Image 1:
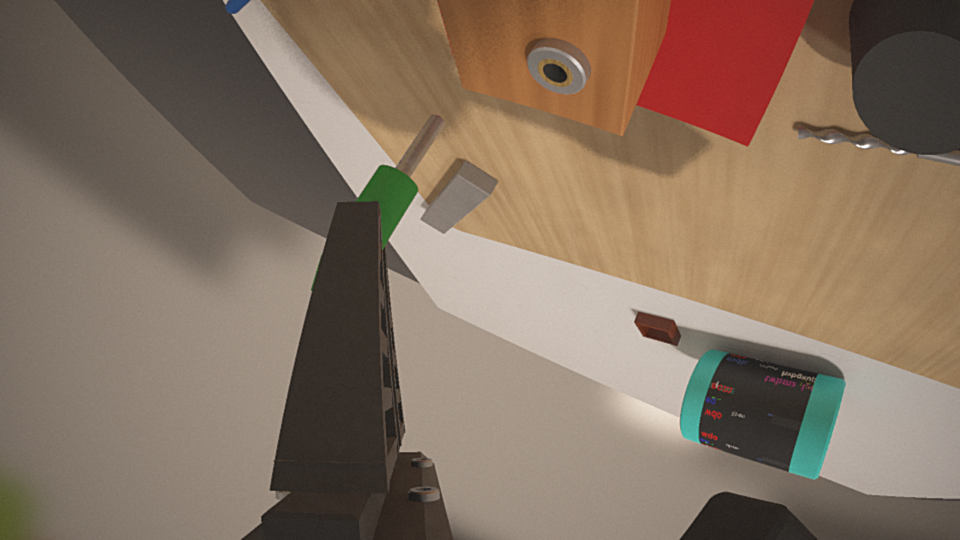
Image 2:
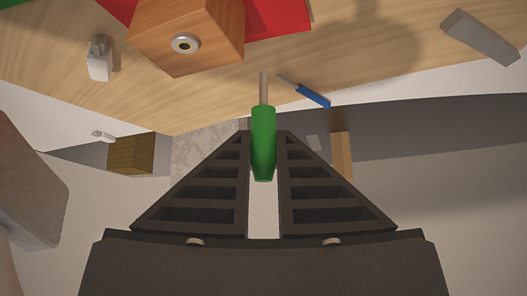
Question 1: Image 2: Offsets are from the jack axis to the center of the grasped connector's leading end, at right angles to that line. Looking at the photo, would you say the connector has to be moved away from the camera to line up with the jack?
No

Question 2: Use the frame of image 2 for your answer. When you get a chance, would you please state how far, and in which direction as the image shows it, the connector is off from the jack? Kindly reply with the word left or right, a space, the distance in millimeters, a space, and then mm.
right 33.3 mm

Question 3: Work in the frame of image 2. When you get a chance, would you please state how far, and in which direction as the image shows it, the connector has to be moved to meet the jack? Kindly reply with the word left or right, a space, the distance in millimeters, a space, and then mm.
left 33.3 mm

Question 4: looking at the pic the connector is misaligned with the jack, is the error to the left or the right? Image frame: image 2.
to the right
